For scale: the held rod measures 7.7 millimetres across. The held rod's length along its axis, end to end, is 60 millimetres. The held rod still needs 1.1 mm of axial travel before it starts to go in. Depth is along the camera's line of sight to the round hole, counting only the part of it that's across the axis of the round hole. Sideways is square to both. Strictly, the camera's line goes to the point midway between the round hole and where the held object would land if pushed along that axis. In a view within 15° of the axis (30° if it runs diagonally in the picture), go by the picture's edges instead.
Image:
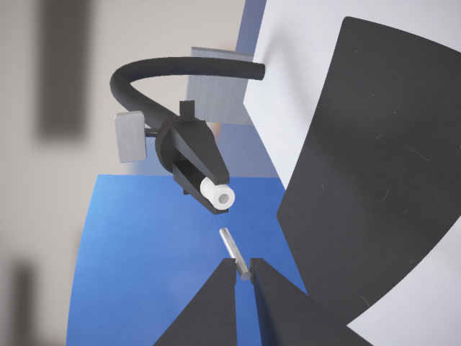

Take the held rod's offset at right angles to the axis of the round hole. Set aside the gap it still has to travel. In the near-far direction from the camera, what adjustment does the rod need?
Move it nearer the camera.

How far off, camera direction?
24.4 mm too far from the camera.

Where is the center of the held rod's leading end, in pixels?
(223, 231)

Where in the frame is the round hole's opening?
(223, 198)

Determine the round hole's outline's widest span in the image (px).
11

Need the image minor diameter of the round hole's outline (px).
9

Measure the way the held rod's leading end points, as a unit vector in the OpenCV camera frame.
[-0.27, -0.30, 0.92]

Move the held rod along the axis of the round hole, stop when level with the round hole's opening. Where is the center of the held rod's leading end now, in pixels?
(223, 230)

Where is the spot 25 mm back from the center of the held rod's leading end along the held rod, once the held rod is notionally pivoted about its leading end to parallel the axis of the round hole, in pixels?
(235, 246)
